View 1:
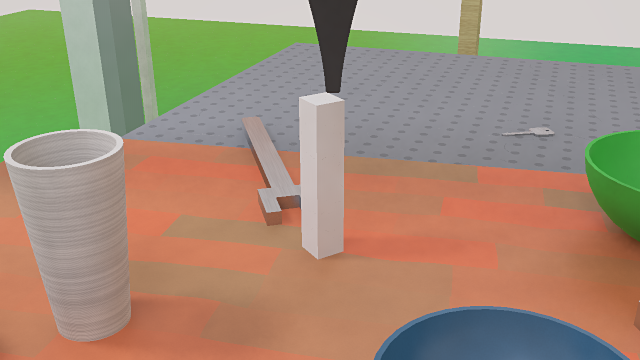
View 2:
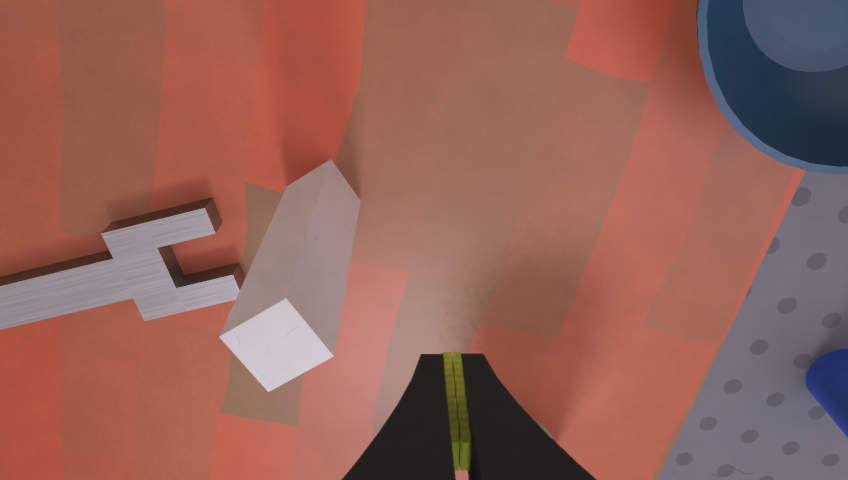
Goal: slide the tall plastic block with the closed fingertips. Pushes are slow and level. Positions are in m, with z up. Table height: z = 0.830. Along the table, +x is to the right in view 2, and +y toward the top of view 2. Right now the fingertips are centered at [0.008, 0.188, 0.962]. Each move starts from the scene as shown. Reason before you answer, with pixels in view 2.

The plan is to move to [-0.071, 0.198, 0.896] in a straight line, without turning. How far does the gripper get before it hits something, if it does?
Path of the gripper's tip: [451, 365] to [193, 220]
Height above the table: 0.132 m to 0.066 m
After 0.037 m, a finger hits the tall plastic block at [309, 326].
Answer: About 0.037 m

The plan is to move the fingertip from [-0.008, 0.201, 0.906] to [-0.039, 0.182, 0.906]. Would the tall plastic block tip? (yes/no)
Center of mass: [305, 253]
Path: [390, 221] to [292, 279]
The push is 0.076 m up, and the edge of the base is 0.011 m past the center of mass.
Tipping takes table friction over about 0.1, and most tables have more.
Answer: yes

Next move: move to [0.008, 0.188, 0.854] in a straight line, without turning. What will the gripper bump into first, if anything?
Path of the gripper's tip: [451, 365] to [436, 198]
Height above the table: 0.132 m to 0.024 m
After 0.091 m, a finger hits the tall plastic block at [333, 356].
Answer: The tall plastic block
